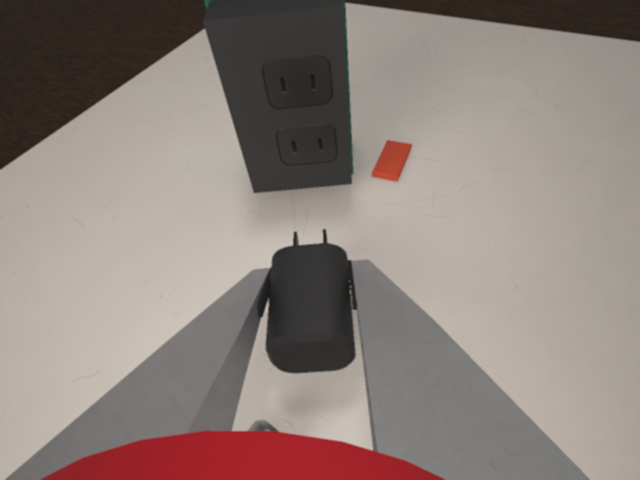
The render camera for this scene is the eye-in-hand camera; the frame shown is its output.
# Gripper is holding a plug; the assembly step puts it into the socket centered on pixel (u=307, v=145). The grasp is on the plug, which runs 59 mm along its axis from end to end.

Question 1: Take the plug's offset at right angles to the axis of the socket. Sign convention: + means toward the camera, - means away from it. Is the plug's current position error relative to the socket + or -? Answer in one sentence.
The error is -.

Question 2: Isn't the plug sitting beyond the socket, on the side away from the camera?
Yes

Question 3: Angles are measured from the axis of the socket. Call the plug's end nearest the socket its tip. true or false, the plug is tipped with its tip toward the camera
false

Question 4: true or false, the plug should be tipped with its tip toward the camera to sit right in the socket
true
